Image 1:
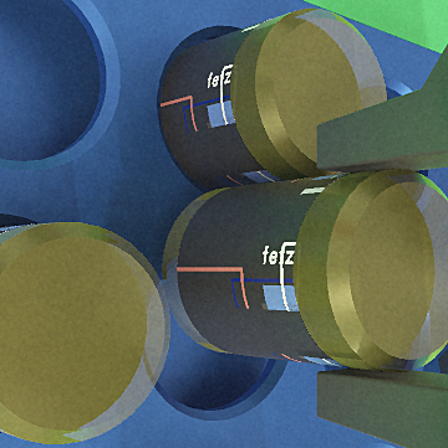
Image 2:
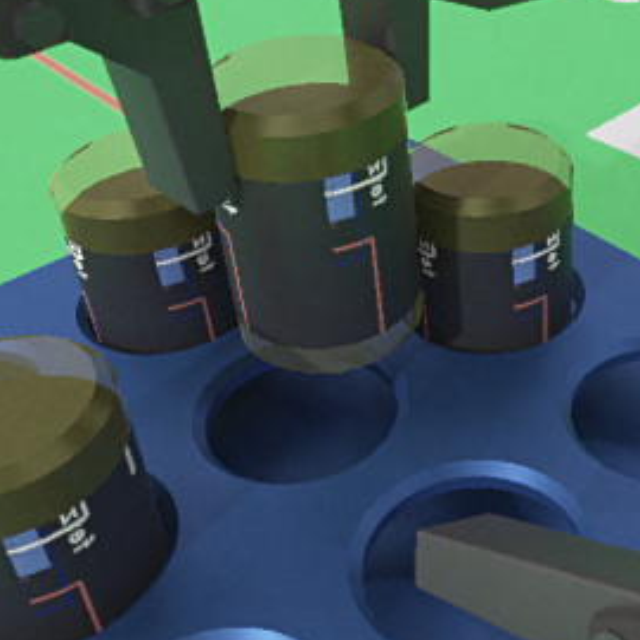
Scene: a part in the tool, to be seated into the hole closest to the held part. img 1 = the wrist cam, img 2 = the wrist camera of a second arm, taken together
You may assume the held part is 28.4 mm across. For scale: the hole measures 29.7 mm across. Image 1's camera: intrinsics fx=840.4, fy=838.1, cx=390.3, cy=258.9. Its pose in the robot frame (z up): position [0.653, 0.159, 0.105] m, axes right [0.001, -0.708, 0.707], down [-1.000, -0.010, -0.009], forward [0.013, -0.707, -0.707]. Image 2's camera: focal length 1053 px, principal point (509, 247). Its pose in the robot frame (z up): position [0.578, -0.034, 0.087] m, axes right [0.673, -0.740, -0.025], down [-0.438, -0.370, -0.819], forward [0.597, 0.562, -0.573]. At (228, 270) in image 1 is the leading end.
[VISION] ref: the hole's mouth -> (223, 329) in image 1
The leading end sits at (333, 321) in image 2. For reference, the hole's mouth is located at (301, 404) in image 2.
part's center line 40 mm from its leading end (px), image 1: (396, 270)
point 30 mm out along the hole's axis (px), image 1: (331, 339)
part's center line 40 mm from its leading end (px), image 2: (300, 95)
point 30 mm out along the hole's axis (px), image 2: (270, 244)
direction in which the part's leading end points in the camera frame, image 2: [0.01, 0.81, 0.58]
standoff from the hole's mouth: 8 mm
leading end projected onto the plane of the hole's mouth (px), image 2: (339, 357)
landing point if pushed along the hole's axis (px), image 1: (204, 270)
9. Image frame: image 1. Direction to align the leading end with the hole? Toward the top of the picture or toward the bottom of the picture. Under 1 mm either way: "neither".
down
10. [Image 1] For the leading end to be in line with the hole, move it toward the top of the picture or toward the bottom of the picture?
down
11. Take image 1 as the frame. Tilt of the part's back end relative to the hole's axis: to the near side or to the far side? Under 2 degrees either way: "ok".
ok
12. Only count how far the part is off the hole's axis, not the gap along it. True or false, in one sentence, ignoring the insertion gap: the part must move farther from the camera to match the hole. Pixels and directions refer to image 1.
True, it must move farther from the camera.
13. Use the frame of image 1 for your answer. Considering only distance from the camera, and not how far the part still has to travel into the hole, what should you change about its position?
Move it farther from the camera
